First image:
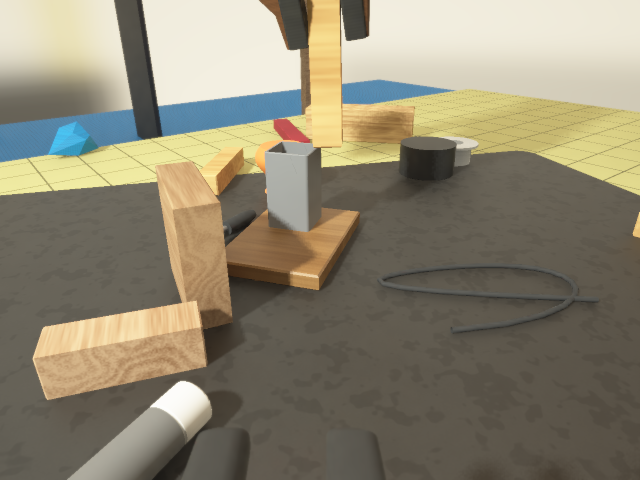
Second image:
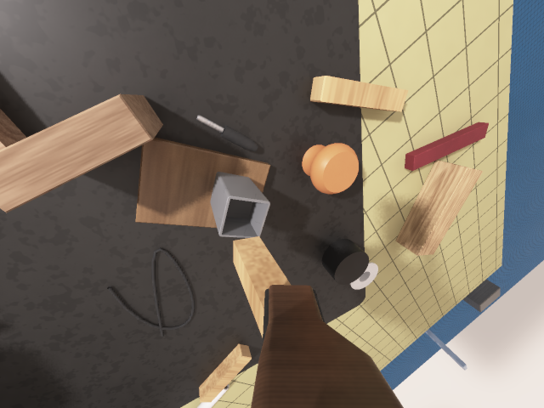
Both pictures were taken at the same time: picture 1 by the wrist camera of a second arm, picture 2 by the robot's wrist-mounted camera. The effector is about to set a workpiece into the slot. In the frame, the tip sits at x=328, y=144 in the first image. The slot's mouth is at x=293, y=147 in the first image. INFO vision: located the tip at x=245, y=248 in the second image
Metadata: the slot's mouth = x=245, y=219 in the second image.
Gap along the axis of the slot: 1.8 mm
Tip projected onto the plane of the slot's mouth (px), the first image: x=328, y=148
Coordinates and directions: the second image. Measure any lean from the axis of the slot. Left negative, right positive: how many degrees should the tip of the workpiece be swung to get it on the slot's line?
3°
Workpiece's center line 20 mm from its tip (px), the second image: x=256, y=270
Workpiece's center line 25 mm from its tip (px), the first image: x=327, y=98
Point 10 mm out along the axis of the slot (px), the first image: x=292, y=129
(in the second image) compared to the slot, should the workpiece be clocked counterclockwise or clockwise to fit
clockwise
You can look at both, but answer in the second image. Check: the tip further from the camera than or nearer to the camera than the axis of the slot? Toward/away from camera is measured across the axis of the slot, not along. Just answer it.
Further
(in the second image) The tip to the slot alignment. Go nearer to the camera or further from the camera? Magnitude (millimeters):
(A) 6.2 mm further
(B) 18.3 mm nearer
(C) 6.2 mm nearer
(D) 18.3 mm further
B
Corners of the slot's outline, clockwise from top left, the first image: x=266, y=151, x=282, y=141, x=318, y=144, x=305, y=154
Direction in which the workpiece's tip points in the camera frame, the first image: [0.03, 0.92, 0.40]
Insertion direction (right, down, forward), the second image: [-0.35, -0.42, 0.84]
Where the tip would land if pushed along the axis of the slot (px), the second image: x=245, y=246
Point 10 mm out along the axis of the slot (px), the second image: x=249, y=228
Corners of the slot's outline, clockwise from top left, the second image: x=230, y=198, x=268, y=203, x=258, y=236, x=221, y=234
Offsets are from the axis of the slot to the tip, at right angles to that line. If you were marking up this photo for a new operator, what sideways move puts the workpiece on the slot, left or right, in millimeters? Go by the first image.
Left, 19.4 mm
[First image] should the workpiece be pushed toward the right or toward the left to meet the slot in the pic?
toward the left
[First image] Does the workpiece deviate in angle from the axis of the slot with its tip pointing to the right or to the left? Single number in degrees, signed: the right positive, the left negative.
2
